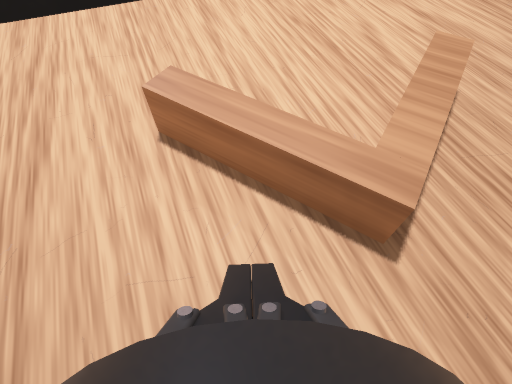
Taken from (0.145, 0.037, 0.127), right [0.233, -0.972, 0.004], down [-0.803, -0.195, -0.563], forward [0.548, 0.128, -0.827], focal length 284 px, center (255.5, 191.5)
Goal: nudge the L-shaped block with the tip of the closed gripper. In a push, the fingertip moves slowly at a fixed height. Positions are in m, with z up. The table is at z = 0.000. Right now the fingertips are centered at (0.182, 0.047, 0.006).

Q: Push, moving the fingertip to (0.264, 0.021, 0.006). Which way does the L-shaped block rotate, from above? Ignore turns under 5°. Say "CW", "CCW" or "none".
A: none
